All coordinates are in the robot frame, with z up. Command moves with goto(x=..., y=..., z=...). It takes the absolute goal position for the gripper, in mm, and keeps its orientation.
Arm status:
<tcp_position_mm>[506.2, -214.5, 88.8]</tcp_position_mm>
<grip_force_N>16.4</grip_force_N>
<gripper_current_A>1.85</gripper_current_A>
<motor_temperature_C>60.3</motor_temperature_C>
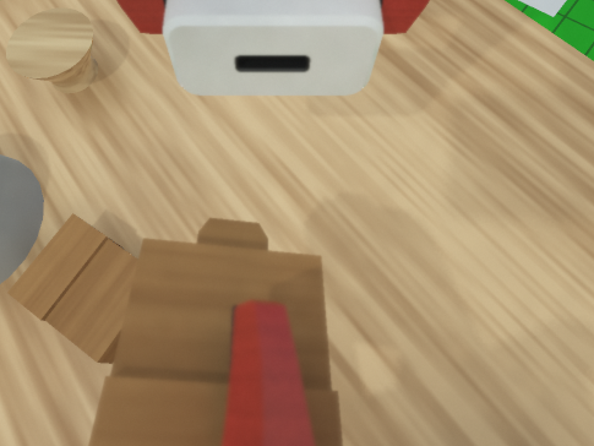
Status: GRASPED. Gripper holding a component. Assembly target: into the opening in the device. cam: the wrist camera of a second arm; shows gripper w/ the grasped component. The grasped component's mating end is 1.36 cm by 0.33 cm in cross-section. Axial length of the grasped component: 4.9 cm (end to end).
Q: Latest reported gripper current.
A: 1.85 A

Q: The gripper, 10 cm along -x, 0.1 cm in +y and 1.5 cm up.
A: goto(x=406.2, y=-213.5, z=103.8)
